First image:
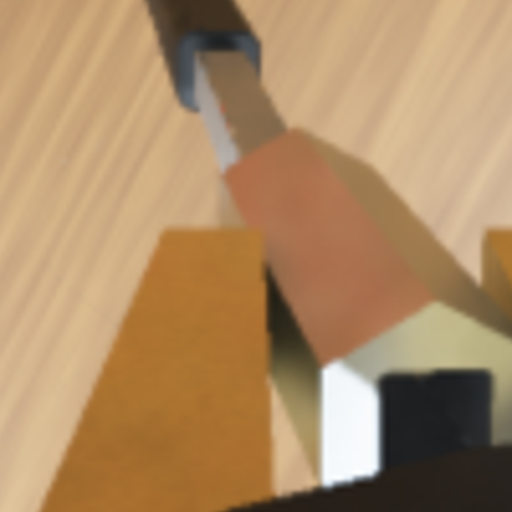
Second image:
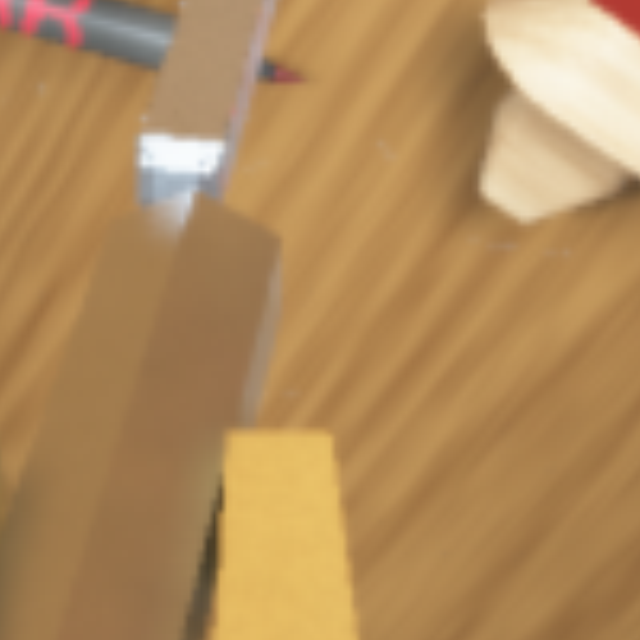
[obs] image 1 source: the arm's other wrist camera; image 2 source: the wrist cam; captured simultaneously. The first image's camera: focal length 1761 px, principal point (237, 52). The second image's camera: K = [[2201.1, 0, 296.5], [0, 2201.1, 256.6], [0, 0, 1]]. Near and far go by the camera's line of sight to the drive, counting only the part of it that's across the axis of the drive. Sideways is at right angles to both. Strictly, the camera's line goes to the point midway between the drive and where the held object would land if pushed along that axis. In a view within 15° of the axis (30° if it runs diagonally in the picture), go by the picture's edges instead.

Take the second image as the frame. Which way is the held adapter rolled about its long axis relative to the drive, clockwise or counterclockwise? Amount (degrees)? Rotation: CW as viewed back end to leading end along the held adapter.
2° counterclockwise

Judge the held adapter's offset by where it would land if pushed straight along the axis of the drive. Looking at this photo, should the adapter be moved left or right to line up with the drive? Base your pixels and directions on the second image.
It should be moved left.

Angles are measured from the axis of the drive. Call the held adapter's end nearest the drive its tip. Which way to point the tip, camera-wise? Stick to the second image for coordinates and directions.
Away from the camera.

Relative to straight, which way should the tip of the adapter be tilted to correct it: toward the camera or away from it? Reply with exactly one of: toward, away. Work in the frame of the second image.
away

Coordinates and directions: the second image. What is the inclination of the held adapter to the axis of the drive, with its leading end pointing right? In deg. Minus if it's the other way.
+1

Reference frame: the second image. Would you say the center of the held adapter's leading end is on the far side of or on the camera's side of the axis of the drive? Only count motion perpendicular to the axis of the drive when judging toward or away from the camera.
far side

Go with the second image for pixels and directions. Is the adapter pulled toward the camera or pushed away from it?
pushed
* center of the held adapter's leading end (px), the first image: (295, 212)
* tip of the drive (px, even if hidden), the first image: (313, 282)
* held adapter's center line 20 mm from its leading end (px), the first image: (343, 286)
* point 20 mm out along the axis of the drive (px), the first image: (355, 377)
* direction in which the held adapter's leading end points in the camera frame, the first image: [-0.14, -0.17, 0.98]
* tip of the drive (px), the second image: (176, 187)
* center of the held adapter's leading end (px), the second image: (198, 264)
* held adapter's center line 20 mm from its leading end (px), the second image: (143, 448)
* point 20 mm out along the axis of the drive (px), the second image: (125, 357)
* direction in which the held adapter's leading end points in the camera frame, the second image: [0.15, -0.62, 0.77]
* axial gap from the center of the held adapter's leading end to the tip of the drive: 0.7 mm
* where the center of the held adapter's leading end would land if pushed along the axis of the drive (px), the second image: (199, 259)
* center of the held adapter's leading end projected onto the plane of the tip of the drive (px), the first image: (294, 210)

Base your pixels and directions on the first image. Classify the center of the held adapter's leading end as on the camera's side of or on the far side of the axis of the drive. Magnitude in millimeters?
6.5 mm to the camera's side

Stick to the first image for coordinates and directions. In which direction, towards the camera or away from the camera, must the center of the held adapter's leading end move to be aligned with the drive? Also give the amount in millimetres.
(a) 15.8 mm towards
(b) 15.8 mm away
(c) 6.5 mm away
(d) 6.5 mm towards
c
